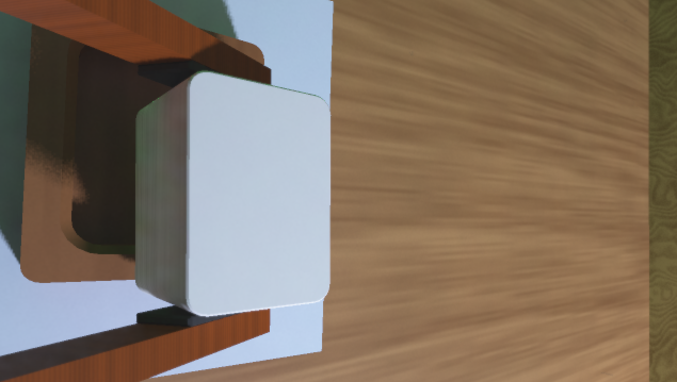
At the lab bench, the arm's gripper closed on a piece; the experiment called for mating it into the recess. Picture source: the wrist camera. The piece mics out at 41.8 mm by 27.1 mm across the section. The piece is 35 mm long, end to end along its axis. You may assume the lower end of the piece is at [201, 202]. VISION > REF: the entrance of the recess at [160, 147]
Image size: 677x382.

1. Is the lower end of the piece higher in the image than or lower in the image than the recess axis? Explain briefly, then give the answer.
Leading end at [201, 202], recess at [160, 147]
Gap along the axis ≈ 4.6 mm
Pushed straight in, it lands at [196, 202]
Its miss has a component of 52.7 px toward the bottom of the picture
Scale that way ≈ 4.16 px/mm
Offset = 52.7 / 4.16 = 12.7 mm
Final answer: Lower
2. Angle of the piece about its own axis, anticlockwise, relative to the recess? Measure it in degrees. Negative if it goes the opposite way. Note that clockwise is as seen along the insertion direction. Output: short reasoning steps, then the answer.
Across its leading end, its midline runs from [201, 289] to [202, 114]
Matched to the recess, that would run from [198, 290] to [205, 114]
So it's rolled about 2° anticlockwise
Final answer: 2
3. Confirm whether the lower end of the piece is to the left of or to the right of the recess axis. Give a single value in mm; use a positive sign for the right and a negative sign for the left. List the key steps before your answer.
Leading end at [201, 202], recess at [160, 147]
Gap along the axis ≈ 4.6 mm
Pushed straight in, it lands at [196, 202]
Its miss has a component of 36.2 px to the right
Scale that way ≈ 4.68 px/mm
Offset = 36.2 / 4.68 = 7.7 mm
Final answer: 7.7
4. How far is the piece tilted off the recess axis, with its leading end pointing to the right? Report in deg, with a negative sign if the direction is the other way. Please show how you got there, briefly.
Leading end at [201, 202]
30 mm back along its center line: [255, 197]
If it were straight, that would be at [246, 196]
The difference has a component of 9.8 px to the right
At about 5.33 px/mm, that's 9.8 / 5.33 = 1.8 mm
Its tail end leans asin(1.8 / 30) = 3° that way, so its leading end points to the left
Final answer: -3
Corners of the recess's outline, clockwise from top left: [80, 29], [233, 68], [226, 246], [70, 245]
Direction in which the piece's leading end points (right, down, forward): [-0.71, -0.01, 0.71]
